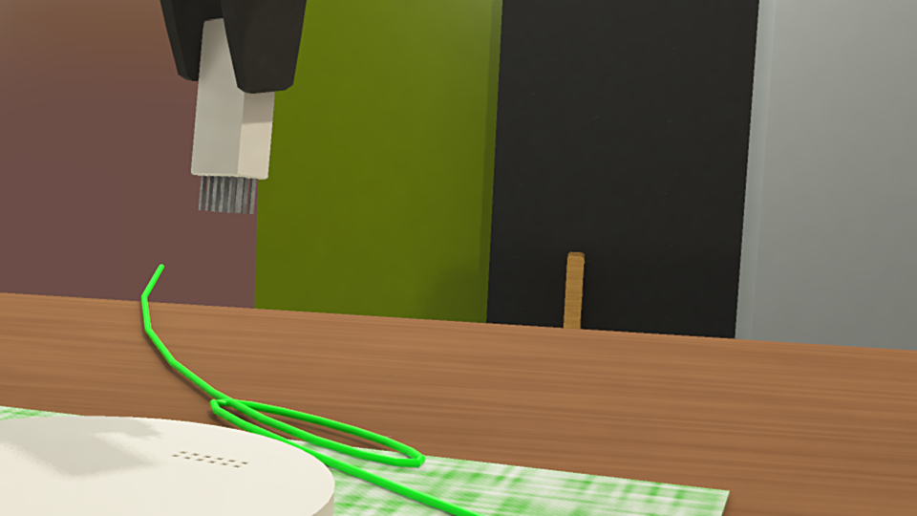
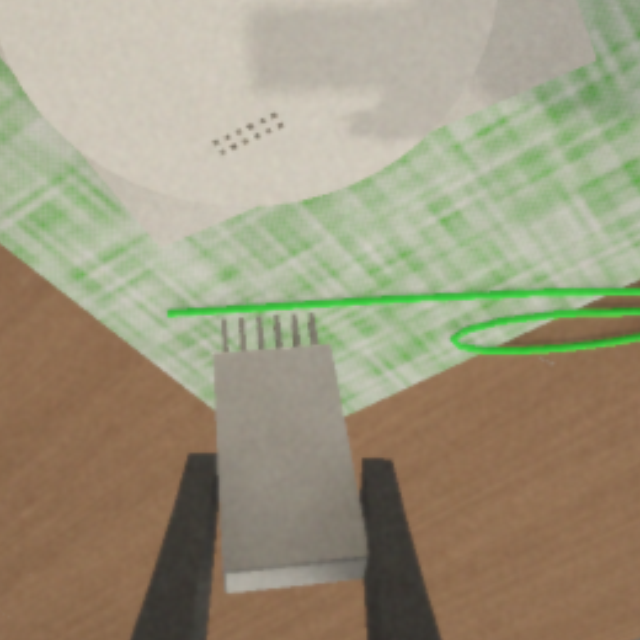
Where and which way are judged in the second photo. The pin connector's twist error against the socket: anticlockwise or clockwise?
The twist error is clockwise.

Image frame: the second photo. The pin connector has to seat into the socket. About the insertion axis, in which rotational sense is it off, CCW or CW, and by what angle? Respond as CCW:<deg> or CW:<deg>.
CW:28

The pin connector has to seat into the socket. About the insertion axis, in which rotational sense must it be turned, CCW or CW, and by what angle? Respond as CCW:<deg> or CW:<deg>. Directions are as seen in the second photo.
CCW:28

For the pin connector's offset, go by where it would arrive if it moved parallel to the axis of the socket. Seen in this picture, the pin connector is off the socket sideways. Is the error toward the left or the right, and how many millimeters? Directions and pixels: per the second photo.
Toward the right, 3.0 mm

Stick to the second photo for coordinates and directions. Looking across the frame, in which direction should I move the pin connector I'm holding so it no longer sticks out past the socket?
To the left.

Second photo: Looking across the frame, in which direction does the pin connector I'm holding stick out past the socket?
To the right.

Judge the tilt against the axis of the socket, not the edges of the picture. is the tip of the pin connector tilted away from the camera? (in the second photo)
no

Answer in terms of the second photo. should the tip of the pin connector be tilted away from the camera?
yes

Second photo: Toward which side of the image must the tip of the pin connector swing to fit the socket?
Right

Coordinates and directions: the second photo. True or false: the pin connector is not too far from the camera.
False

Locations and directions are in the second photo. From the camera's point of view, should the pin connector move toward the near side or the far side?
Toward the near side.

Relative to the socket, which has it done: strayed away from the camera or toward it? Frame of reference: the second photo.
away
